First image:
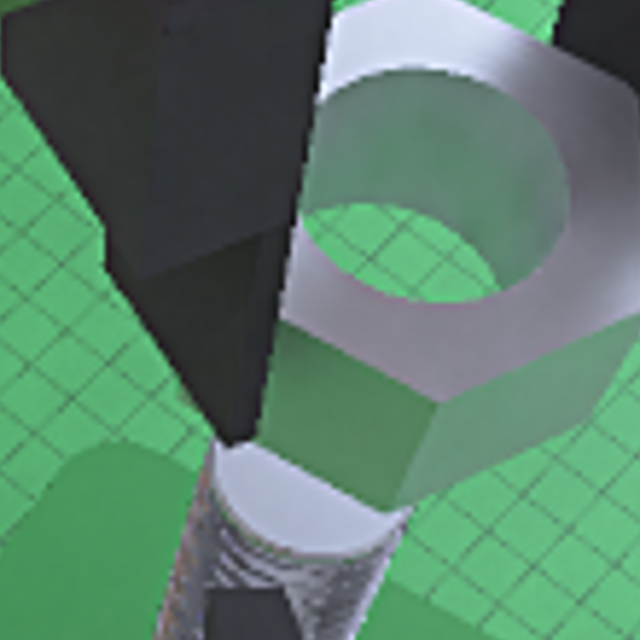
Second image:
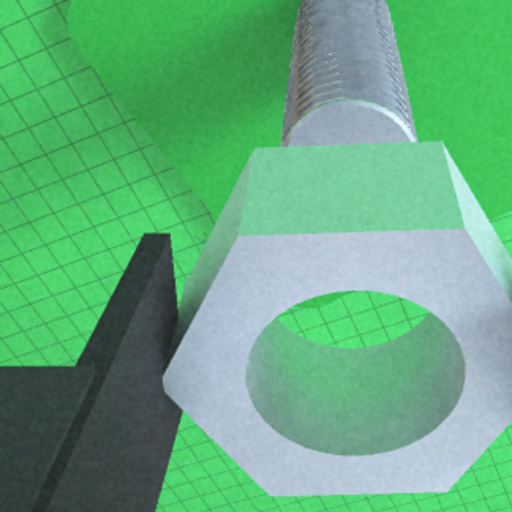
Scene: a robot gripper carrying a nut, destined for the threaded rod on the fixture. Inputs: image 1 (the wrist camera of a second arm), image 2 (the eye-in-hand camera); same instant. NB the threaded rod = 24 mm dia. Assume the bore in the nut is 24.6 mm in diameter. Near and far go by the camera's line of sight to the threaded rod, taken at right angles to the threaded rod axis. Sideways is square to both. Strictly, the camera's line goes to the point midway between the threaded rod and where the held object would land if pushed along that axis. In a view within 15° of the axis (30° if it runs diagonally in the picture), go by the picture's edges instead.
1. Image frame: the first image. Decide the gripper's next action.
Move the nut 0.9 mm away from the viewer. Then push it straight on.
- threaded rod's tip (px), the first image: [315, 464]
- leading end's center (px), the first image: [377, 311]
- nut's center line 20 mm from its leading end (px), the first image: [427, 185]
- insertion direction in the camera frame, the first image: [-0.02, 0.38, 0.92]
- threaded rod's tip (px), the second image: [349, 168]
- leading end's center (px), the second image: [351, 276]
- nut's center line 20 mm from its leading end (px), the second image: [355, 377]
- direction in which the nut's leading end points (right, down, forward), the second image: [0.00, -0.58, 0.82]
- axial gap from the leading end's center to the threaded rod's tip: 30.7 mm
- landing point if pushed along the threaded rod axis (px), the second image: [347, 173]
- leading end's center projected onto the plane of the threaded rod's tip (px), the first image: [316, 472]
